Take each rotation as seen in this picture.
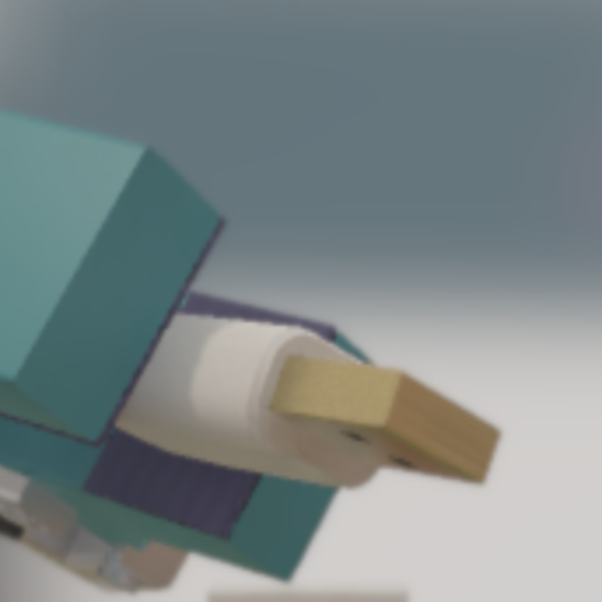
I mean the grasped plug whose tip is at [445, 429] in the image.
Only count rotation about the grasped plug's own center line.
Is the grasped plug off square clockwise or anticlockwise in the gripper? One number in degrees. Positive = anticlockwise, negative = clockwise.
8
